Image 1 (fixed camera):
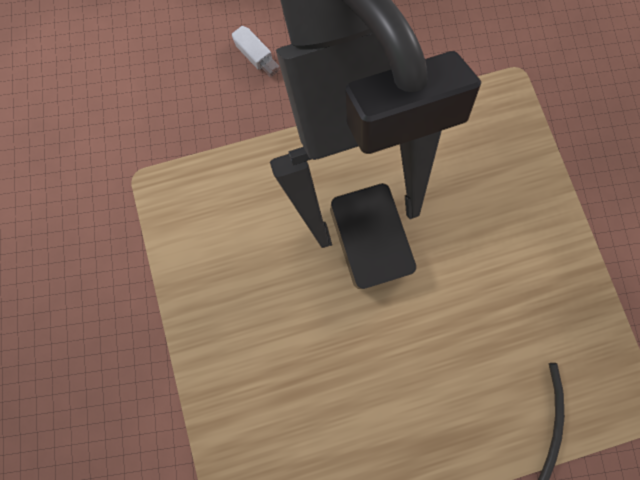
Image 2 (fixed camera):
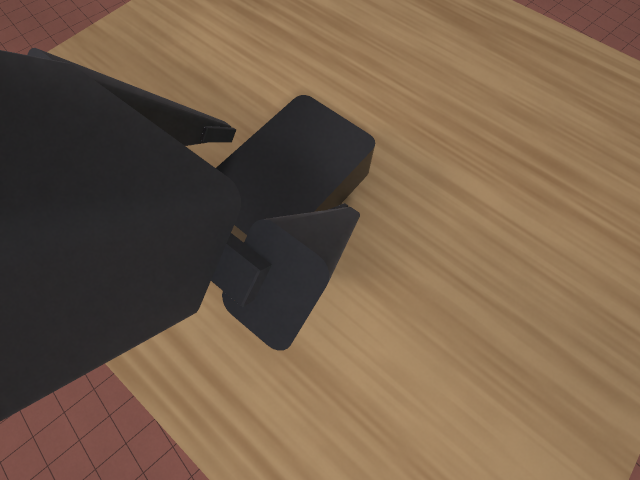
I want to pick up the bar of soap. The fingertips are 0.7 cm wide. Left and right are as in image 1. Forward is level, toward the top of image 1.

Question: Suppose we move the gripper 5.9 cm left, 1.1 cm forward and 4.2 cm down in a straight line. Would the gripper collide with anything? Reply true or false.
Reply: true
